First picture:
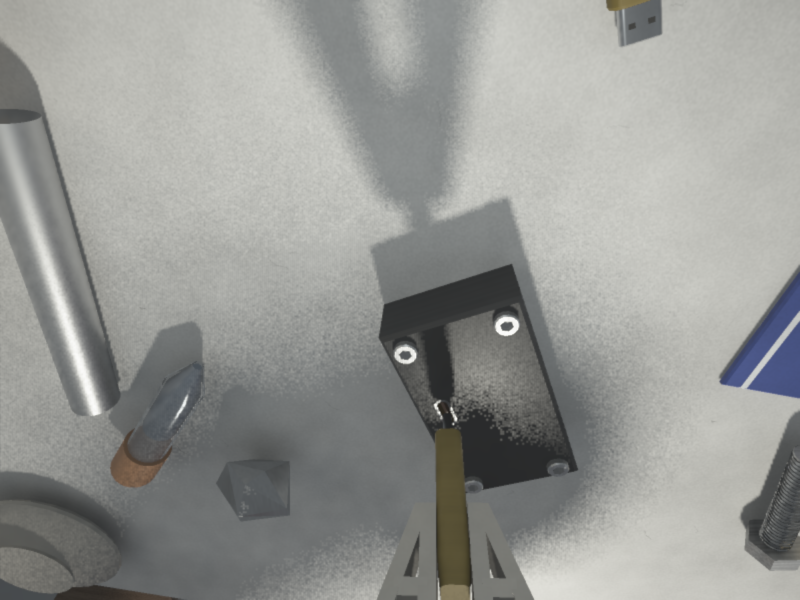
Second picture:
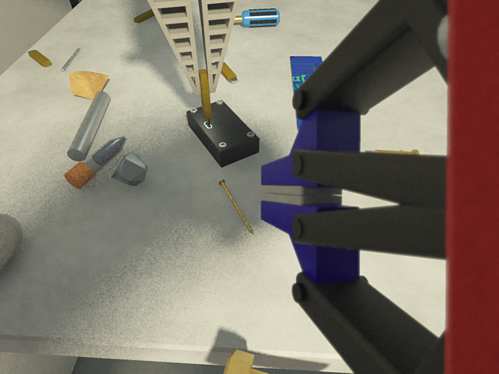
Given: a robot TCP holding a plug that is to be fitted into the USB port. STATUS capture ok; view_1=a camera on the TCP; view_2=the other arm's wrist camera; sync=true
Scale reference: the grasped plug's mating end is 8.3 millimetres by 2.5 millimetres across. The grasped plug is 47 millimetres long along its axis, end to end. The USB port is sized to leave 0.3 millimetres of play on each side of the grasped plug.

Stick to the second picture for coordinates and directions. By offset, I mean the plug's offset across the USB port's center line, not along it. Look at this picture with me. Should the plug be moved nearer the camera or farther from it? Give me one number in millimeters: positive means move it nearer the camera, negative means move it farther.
-1 mm

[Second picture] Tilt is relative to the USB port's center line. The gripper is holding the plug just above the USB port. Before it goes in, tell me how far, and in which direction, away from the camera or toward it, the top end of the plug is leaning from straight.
2 degrees, away from the camera

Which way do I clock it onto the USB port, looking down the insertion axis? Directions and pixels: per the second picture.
Counterclockwise

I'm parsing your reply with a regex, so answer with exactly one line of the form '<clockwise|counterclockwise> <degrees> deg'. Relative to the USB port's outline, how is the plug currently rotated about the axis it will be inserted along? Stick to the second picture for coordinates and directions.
clockwise 18 deg

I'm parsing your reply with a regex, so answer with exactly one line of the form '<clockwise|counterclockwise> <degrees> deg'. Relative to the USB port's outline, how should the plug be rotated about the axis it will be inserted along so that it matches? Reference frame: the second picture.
counterclockwise 18 deg
